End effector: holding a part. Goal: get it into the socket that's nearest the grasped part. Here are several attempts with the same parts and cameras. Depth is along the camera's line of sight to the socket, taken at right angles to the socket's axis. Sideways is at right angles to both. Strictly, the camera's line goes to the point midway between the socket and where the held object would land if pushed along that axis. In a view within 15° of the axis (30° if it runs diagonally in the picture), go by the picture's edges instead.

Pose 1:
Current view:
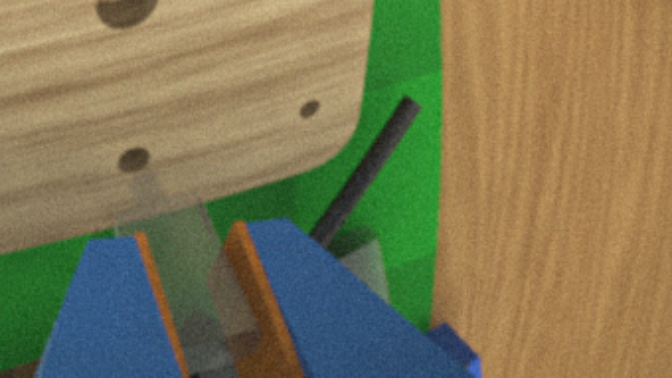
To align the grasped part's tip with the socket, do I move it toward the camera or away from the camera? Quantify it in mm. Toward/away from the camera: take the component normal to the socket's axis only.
0 mm
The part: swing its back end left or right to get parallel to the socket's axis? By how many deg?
0 degrees
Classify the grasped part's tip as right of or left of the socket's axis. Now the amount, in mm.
0 mm

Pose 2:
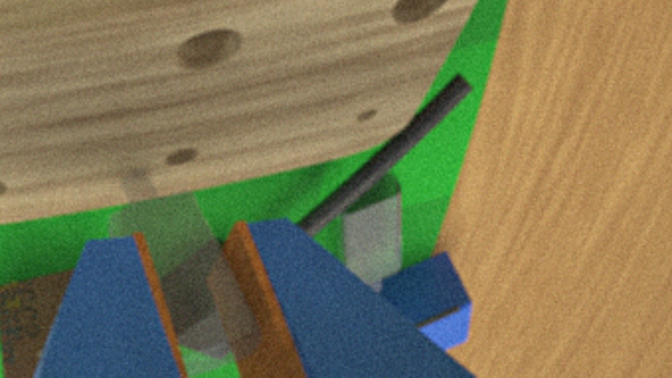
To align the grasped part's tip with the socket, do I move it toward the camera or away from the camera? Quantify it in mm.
Toward, 2 mm
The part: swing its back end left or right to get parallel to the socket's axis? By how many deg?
Left, 11 degrees
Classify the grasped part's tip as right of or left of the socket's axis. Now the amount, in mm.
Left, 7 mm

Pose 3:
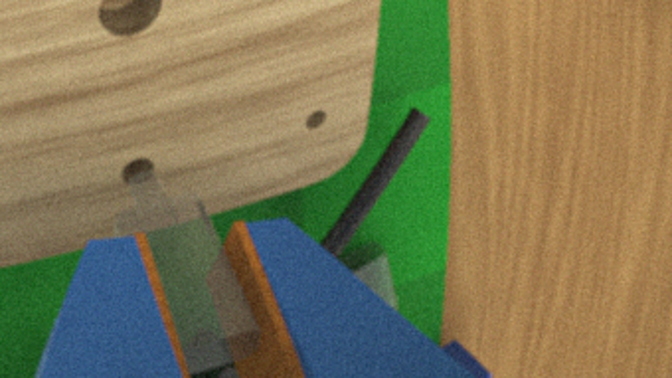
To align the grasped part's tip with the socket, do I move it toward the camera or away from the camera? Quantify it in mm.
0 mm
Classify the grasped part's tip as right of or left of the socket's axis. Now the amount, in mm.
0 mm

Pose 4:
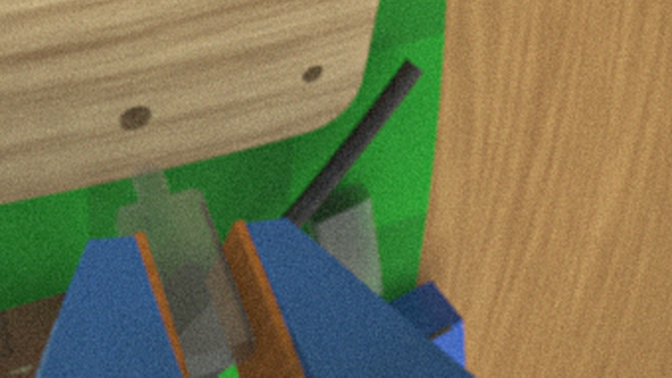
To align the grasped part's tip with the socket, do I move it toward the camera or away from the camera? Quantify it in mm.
Toward, 3 mm
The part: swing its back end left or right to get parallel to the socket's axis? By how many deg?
0 degrees
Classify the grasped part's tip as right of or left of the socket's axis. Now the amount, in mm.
Left, 1 mm

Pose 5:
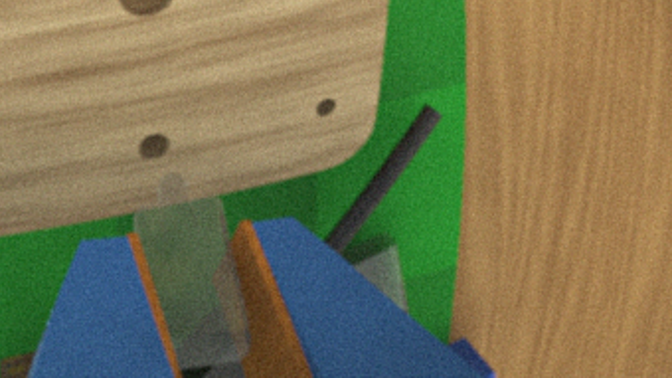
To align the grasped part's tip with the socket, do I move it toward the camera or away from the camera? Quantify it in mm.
Away, 2 mm
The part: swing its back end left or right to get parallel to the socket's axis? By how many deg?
Right, 5 degrees
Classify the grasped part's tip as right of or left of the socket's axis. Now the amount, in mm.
Right, 1 mm

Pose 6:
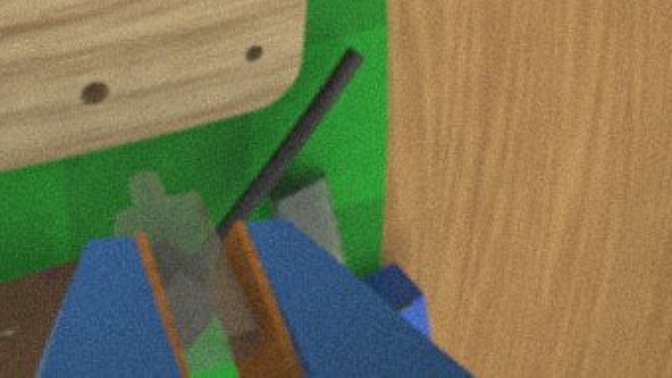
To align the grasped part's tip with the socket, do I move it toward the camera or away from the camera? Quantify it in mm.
Away, 5 mm
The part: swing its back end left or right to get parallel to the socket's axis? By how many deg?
Left, 2 degrees
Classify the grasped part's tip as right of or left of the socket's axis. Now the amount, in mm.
Right, 2 mm

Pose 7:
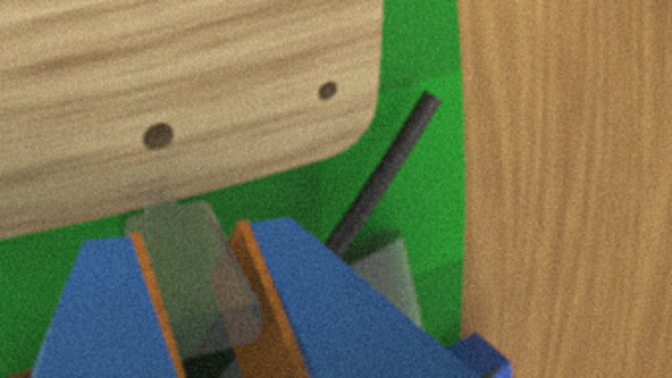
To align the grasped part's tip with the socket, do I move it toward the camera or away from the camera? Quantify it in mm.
Toward, 3 mm
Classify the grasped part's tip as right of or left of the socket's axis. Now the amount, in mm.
Left, 4 mm

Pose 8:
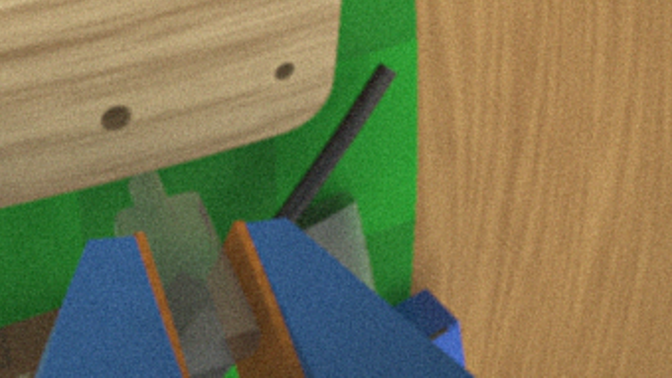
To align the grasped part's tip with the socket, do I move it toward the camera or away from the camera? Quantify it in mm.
0 mm
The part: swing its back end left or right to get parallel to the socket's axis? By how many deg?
0 degrees
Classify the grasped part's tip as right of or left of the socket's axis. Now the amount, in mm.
0 mm
